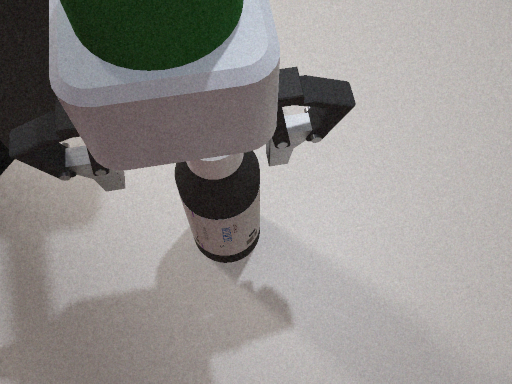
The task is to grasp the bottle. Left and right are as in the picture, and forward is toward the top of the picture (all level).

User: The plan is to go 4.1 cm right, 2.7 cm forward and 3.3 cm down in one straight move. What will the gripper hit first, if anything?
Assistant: The bottle
